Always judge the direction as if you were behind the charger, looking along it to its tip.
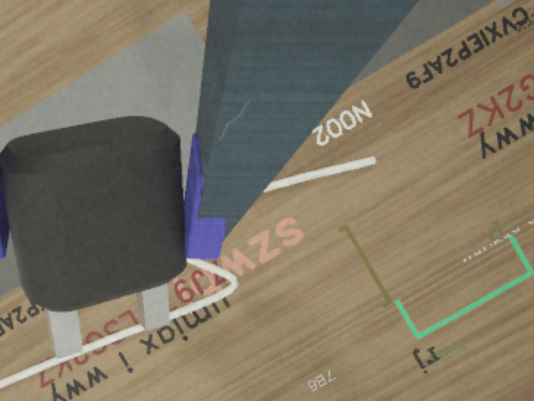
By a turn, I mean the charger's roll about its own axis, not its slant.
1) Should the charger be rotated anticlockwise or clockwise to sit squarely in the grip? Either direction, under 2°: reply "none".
clockwise

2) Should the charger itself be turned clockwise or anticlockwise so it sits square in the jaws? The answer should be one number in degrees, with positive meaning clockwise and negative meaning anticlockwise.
21
